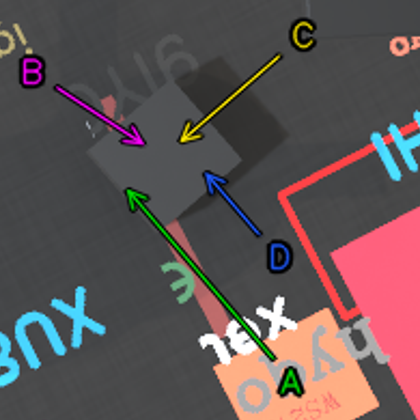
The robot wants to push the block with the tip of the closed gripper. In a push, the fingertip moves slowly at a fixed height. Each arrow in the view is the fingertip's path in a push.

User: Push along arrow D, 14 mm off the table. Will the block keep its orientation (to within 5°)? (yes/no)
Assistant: no
